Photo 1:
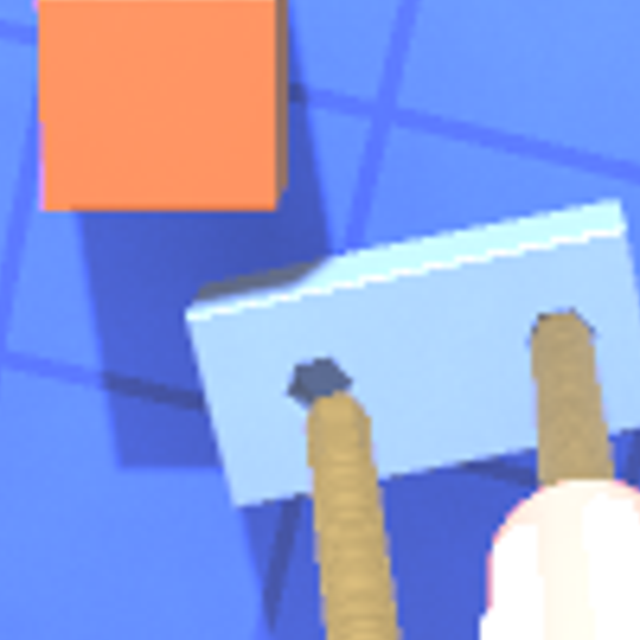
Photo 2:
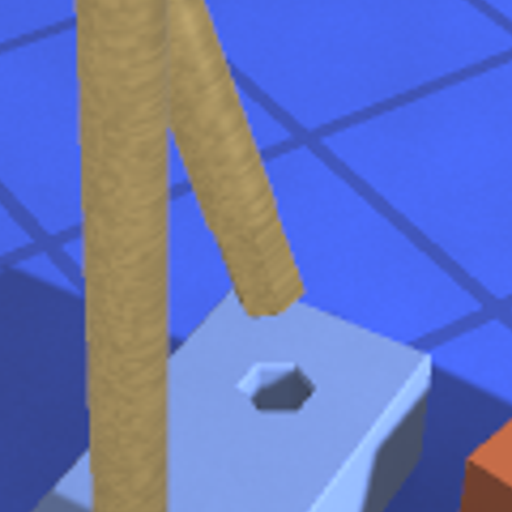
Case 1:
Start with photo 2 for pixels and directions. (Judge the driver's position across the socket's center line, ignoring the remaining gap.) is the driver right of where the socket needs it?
no

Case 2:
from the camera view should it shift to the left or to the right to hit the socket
to the right

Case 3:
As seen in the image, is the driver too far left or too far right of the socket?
Too far left

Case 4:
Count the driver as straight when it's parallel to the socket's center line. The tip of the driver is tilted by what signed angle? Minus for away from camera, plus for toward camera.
+7°

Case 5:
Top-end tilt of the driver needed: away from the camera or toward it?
The top end needs tilting 7° toward the camera.

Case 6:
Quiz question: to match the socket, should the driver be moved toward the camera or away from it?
Away from it

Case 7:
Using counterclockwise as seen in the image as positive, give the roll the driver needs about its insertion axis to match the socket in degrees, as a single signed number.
10

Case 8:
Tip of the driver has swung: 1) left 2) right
2

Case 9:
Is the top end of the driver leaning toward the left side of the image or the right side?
Left side

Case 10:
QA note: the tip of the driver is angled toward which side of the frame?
Right
